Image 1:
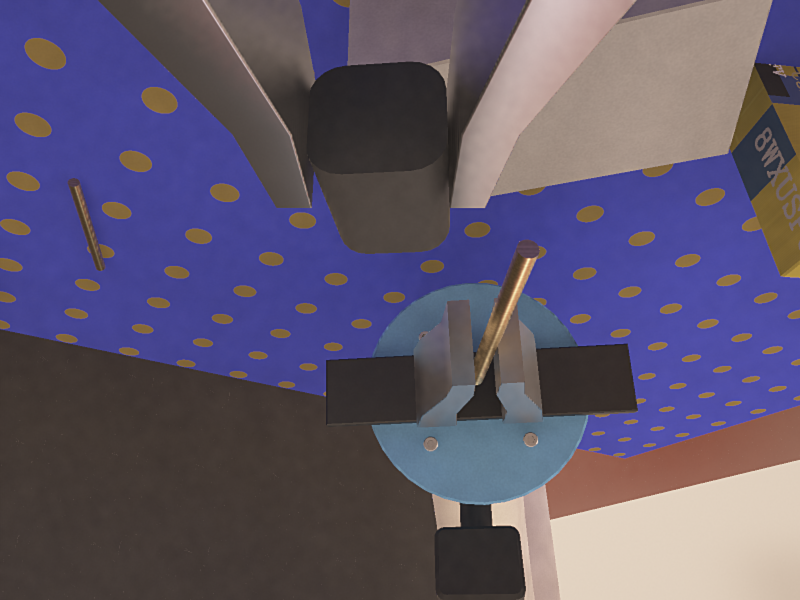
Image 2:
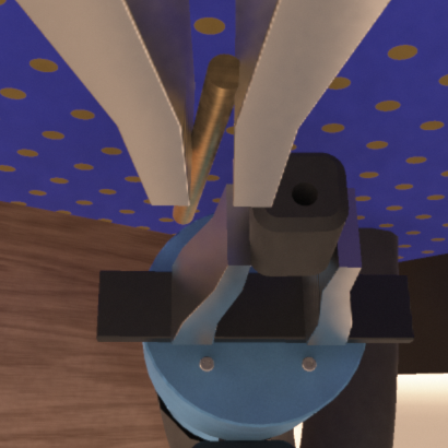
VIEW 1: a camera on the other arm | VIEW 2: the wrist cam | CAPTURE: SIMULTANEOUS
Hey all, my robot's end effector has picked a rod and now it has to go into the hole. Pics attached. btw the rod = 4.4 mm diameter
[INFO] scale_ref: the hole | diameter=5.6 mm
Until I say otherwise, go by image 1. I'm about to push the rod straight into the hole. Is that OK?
Not yet. Tilt the rod's tail end 7.8 degrees right and 10.3 degrees away from the camera, pivoting on its tip. Shift the rod 25.9 mm left and 4.6 mm away from the camera. Then guide it straight in.
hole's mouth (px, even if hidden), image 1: x=391, y=221
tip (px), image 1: x=528, y=248
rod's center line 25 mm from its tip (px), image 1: x=501, y=313
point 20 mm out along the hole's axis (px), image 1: x=400, y=263
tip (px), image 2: x=183, y=214
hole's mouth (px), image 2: x=304, y=194
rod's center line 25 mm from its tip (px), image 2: x=195, y=174
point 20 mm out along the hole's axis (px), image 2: x=316, y=144
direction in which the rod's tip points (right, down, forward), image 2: [-0.16, 0.16, 0.97]
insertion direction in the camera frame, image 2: [-0.02, 0.33, 0.94]
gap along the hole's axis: 2.7 mm
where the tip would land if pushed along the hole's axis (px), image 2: x=183, y=219
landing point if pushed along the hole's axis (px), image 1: x=529, y=242
